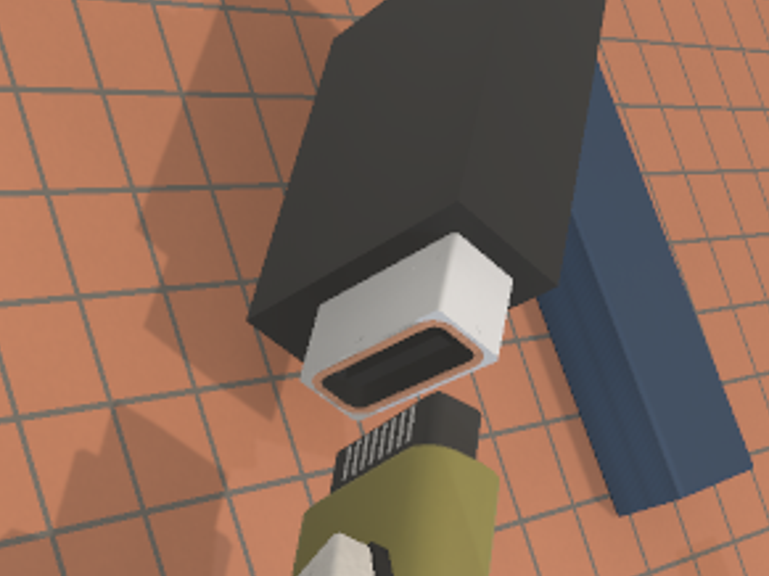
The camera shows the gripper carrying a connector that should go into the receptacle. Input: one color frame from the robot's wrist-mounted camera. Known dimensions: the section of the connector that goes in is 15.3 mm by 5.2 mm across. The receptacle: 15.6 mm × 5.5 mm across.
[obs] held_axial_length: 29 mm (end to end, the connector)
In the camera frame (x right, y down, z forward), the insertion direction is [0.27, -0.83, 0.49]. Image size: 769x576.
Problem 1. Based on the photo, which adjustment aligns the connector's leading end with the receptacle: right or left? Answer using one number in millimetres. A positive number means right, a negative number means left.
-2
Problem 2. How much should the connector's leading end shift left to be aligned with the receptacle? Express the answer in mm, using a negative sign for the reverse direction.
+2
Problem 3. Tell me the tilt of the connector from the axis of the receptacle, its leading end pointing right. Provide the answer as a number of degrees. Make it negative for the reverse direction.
-3
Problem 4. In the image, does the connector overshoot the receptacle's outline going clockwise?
No.
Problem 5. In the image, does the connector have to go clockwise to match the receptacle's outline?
Yes.
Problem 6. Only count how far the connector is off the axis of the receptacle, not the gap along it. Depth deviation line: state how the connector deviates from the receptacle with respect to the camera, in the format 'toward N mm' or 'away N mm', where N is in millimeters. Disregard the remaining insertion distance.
toward 3 mm
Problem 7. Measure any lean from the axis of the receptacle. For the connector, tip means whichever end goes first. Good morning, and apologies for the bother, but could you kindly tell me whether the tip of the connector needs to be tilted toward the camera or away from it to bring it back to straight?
Away
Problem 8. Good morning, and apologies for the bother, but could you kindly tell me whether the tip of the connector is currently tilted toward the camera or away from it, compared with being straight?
Toward
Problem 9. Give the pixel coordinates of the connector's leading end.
[406, 433]
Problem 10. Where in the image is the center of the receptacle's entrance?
[394, 369]
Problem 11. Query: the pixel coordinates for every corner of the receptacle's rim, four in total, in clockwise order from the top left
[315, 381], [437, 322], [480, 356], [356, 411]
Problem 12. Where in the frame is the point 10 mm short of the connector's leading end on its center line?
[390, 535]
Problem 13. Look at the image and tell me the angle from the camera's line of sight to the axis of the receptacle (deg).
53
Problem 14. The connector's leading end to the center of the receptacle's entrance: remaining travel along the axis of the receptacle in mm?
9 mm
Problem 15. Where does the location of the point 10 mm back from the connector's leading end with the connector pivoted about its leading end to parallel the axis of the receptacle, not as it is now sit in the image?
[384, 531]
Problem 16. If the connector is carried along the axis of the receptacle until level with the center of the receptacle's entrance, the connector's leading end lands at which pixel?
[423, 356]
